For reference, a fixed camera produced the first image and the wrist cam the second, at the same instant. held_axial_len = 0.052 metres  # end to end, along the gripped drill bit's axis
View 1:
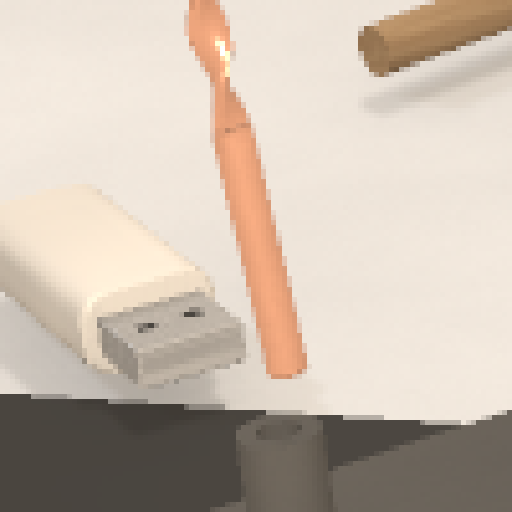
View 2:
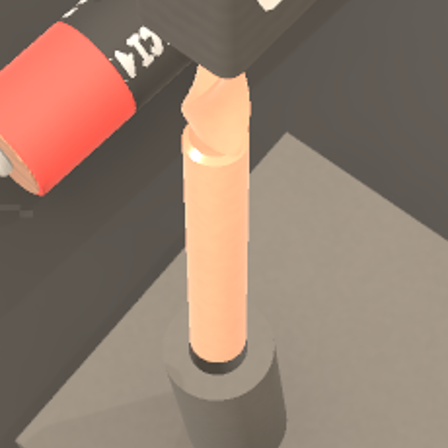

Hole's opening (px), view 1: (278, 430)
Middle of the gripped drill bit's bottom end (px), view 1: (289, 373)
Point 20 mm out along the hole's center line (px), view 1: (247, 224)
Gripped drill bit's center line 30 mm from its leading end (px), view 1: (213, 53)
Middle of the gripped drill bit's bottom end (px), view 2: (217, 340)
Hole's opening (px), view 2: (218, 347)
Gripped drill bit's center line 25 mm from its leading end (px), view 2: (215, 115)
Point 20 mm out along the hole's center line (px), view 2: (187, 224)
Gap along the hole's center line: 5.4 mm
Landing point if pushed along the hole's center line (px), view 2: (225, 369)
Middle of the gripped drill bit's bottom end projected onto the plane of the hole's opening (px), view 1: (297, 429)
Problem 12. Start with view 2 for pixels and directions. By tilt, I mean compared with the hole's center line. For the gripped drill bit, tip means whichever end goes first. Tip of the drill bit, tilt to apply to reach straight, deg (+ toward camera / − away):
-6°
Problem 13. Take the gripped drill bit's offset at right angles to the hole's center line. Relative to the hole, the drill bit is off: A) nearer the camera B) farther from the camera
A
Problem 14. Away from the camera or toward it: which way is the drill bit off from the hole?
toward
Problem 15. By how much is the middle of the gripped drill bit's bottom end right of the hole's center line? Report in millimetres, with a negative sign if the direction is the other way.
0.1
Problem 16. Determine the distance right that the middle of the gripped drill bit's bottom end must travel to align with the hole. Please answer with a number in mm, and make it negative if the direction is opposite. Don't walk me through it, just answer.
-0.1
